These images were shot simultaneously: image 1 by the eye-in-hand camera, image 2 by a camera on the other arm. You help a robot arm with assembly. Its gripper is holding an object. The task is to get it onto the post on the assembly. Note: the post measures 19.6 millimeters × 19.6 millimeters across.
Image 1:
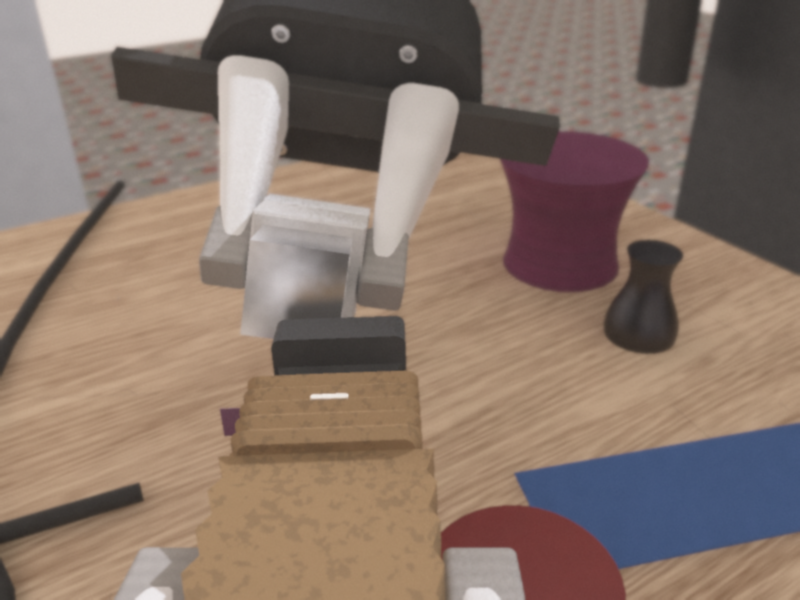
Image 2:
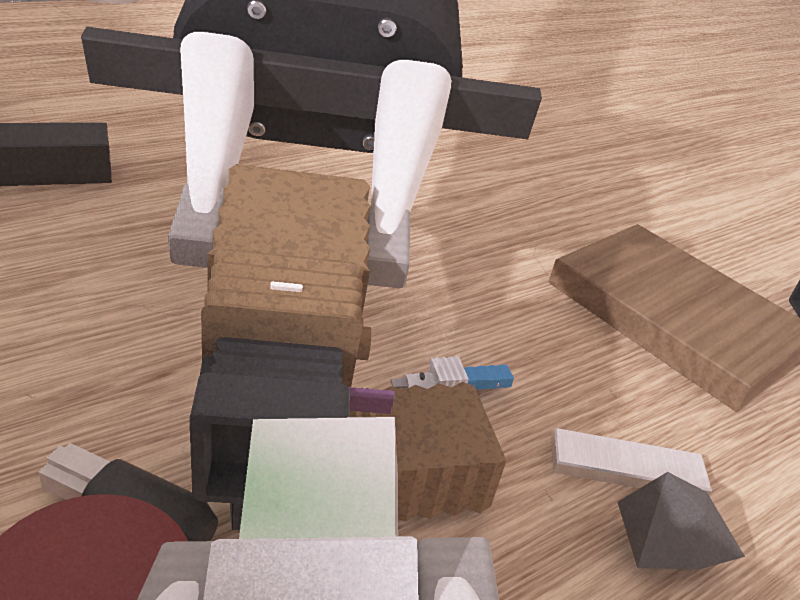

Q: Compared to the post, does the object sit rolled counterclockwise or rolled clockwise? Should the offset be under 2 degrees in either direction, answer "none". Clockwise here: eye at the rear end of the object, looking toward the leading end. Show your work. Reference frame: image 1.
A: Across its leading end, its midline runs from (282, 373) to (406, 369)
Matched to the post, that would run from (282, 364) to (405, 379)
So it's rolled about 11° counterclockwise
Answer: counterclockwise
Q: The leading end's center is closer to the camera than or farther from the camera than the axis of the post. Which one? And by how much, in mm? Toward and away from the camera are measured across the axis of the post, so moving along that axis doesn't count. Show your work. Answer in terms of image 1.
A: Image 1: leading end at (344, 371), post at (294, 294)
Image 2: leading end at (267, 465), post at (330, 448)
Let g be the gap along the axis, d the offset away from image 1's camera, and s the offset to the right in image 1
s ≈ 13.6 mm
In image 1 it looks 10.1 mm out along the axis: 0.28 g + 0.95 d - 0.15 s = 10.1
In image 2 it looks -3.1 mm out along the axis: 0.91 g - 0.41 d - 0.1 s = -3.1
Solving: g = 3.4 mm, d = 11.8 mm
Answer: farther, 11.8 mm
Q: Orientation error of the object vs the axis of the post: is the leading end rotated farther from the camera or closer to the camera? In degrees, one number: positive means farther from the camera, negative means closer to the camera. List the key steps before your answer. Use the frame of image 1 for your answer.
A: Leading end at (344, 371)
50 mm back along its center line: (326, 560)
If it were straight, that would be at (325, 503)
The difference has a component of 59.2 px farther from the camera
At about 6.41 px/mm, that's 59.2 / 6.41 = 9.2 mm
Its rear end leans asin(9.2 / 50) = 11° that way, so its leading end points closer to the camera
Answer: -11
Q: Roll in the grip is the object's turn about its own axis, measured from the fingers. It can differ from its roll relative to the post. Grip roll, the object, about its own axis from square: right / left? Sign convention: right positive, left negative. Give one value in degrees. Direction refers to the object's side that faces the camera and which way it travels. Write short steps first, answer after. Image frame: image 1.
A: Across its leading end, its midline runs from (282, 373) to (406, 369)
Square in the fingers, that would run from (282, 372) to (406, 370)
So it's rolled about 1° left
Answer: -1
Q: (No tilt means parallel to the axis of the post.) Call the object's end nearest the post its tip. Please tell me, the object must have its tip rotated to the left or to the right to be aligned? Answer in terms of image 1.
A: To the right.
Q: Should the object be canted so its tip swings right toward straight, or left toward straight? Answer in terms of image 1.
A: Right
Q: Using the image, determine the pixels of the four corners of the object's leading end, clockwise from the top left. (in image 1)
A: (275, 319), (404, 314), (408, 420), (288, 424)
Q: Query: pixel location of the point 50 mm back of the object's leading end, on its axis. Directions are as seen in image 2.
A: (290, 270)
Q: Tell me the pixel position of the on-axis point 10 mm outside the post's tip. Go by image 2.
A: (333, 389)
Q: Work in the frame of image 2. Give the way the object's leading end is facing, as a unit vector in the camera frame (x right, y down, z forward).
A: [0.03, 0.68, -0.73]
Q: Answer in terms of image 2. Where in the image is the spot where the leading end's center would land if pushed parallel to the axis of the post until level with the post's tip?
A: (265, 485)
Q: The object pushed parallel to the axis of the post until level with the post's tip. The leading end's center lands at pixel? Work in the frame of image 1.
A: (345, 365)
